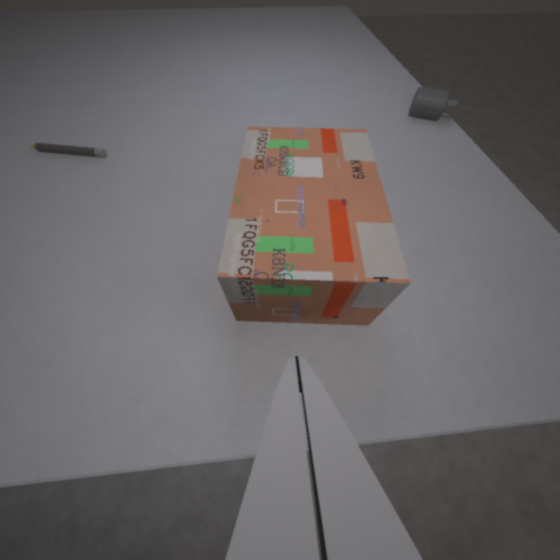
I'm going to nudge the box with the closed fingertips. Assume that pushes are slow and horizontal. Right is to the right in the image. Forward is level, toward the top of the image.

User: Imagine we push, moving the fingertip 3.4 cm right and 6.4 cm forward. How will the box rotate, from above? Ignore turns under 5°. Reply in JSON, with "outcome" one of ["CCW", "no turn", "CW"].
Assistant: {"outcome": "CCW"}

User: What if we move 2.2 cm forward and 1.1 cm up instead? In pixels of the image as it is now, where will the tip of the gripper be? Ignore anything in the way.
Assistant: [296, 316]

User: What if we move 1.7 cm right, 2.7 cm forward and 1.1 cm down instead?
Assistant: [319, 322]

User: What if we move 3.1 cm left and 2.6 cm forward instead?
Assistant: [245, 316]

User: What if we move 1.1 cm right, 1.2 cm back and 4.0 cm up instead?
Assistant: [331, 372]

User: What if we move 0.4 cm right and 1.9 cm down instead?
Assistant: [300, 367]

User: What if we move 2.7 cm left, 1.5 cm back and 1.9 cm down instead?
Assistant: [250, 392]

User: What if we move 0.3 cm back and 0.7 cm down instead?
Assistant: [295, 367]

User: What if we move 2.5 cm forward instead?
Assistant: [294, 318]
